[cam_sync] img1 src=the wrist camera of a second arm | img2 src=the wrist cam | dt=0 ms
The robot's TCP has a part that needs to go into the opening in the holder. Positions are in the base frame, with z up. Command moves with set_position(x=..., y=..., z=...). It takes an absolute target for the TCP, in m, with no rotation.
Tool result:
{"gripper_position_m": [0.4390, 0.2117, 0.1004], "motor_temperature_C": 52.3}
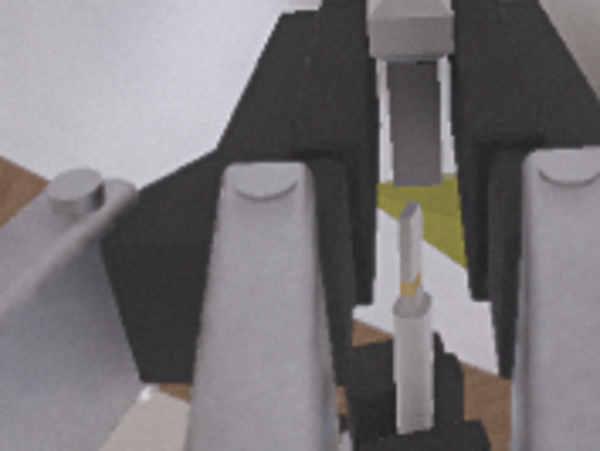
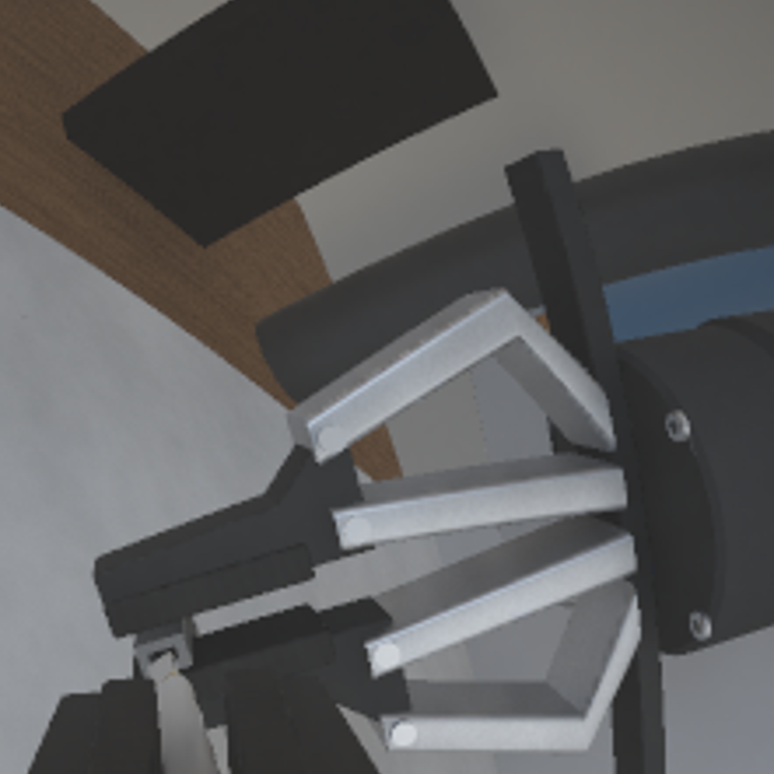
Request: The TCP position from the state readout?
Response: [0.4390, 0.2117, 0.1004]
